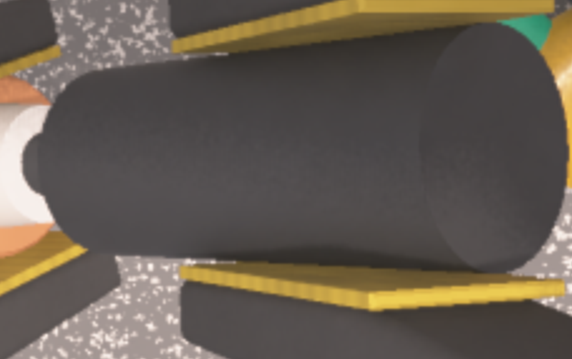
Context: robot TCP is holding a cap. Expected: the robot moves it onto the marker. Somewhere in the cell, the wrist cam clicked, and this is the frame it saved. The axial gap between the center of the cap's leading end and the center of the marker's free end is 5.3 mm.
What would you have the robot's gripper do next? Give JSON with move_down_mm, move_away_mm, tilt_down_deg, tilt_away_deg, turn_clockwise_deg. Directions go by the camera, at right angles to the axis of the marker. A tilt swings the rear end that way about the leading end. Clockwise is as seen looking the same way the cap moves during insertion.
{"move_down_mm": 0.0, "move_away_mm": 0.4, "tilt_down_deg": 0, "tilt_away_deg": 0, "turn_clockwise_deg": 0}
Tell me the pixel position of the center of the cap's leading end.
[108, 161]
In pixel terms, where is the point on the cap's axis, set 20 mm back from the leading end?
[258, 156]
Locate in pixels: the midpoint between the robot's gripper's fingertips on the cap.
[253, 156]
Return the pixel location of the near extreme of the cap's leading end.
[35, 164]
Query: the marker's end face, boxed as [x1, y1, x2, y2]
[62, 142, 93, 182]
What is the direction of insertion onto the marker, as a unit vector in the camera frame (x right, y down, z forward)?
[-0.58, 0.02, 0.82]
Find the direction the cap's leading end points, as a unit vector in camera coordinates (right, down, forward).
[-0.58, 0.03, 0.82]
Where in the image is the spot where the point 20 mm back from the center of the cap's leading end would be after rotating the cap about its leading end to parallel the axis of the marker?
[258, 156]
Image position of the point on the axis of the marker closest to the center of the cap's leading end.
[111, 161]
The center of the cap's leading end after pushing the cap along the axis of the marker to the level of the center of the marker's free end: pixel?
[75, 162]
